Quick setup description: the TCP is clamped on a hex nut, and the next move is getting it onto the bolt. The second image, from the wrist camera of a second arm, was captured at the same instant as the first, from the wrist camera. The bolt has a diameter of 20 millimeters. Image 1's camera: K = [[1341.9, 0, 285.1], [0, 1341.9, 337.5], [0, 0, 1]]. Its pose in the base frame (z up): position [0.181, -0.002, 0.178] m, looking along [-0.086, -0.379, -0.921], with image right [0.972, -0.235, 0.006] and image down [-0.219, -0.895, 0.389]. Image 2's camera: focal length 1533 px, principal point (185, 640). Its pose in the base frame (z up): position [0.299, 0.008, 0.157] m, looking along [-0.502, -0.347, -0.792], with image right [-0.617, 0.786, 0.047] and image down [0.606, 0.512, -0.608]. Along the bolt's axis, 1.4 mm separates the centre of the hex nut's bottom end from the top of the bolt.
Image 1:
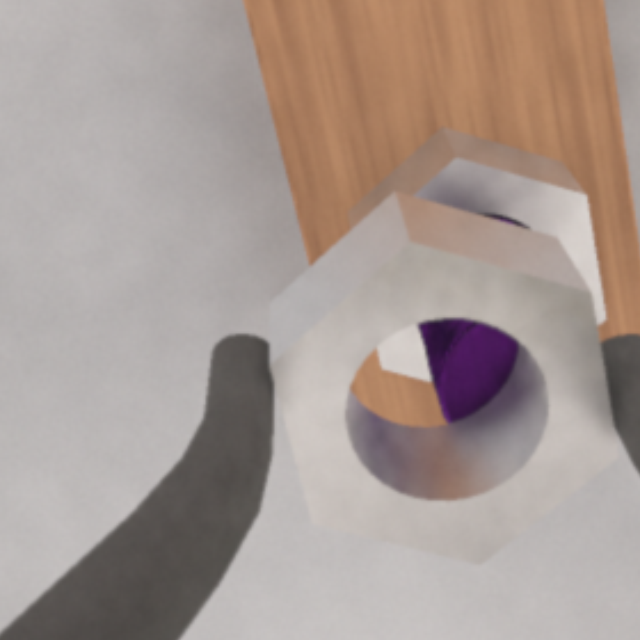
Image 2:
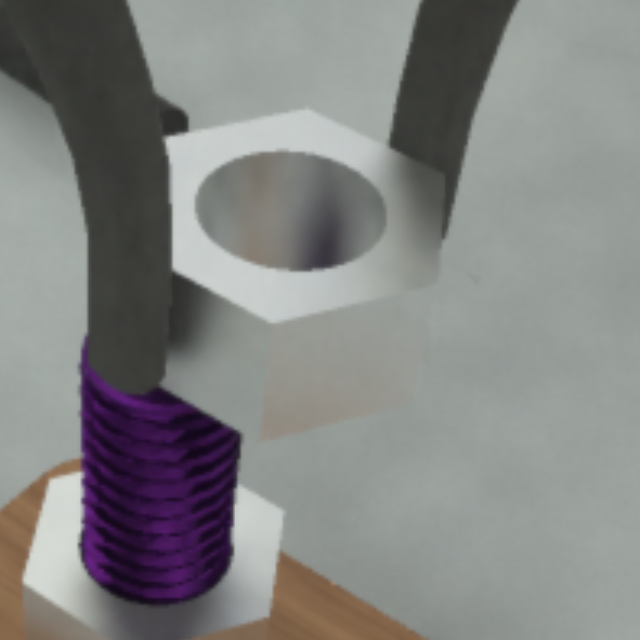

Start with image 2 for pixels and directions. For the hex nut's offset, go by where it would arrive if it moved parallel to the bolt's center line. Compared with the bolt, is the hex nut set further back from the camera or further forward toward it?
Further back
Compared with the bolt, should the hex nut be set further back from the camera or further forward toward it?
Further forward
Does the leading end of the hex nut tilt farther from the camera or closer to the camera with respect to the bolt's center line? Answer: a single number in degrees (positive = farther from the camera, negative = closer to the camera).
0
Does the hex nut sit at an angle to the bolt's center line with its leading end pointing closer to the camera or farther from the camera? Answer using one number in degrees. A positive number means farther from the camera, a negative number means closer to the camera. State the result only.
0
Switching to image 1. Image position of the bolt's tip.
(523, 389)
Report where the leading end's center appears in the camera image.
(428, 345)
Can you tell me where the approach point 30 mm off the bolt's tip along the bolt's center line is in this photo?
(577, 524)
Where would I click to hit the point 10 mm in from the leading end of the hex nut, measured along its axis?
(438, 382)
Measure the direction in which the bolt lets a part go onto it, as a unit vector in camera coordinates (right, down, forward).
[-0.01, -0.39, 0.92]
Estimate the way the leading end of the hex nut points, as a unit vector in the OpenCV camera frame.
[-0.01, -0.39, 0.92]
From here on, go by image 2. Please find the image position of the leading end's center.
(276, 331)
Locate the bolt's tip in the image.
(165, 349)
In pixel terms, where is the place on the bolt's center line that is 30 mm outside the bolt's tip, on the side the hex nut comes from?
(177, 119)
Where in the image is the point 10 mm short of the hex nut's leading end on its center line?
(284, 261)
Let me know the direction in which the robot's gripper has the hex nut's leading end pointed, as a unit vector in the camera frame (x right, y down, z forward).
[-0.04, 0.60, 0.80]
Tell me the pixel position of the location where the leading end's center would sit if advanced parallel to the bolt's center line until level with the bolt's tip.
(275, 340)
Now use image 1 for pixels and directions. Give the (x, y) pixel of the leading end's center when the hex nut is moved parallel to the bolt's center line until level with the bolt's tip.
(426, 340)
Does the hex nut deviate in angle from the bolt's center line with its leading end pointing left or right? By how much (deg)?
0°
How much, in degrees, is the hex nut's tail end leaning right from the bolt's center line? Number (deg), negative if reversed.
0
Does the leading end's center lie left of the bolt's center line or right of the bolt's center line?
Left
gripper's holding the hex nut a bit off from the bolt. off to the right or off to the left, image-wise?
to the left
